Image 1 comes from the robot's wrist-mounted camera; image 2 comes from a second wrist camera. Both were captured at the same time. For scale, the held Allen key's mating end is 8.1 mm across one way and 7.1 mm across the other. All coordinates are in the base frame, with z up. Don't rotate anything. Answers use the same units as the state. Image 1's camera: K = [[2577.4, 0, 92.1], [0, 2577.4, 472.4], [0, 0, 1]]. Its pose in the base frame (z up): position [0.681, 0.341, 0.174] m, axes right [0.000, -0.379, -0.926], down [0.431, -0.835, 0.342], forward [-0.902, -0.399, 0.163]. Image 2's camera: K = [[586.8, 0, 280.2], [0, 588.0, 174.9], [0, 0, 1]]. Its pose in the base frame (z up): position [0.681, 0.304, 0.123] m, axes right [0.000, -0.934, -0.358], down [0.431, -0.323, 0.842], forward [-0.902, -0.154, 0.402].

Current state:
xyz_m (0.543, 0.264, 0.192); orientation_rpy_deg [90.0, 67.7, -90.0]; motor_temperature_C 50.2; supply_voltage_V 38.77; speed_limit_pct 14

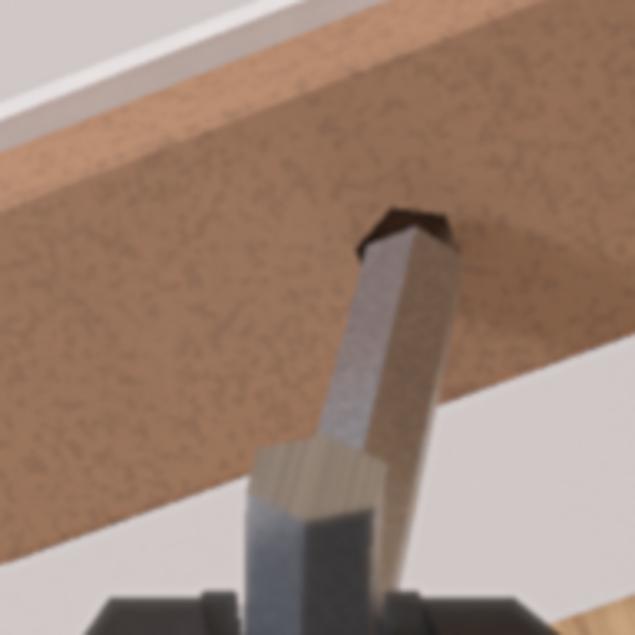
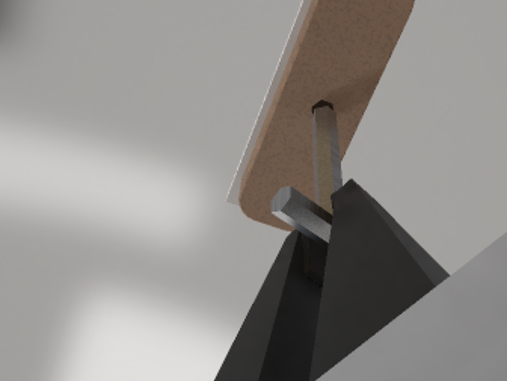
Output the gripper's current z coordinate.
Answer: 0.192 m
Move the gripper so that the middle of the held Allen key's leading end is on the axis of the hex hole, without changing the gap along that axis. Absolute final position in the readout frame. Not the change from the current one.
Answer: (0.543, 0.264, 0.192)
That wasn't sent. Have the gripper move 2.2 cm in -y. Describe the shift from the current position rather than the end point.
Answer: (0.000, -0.022, 0.000)
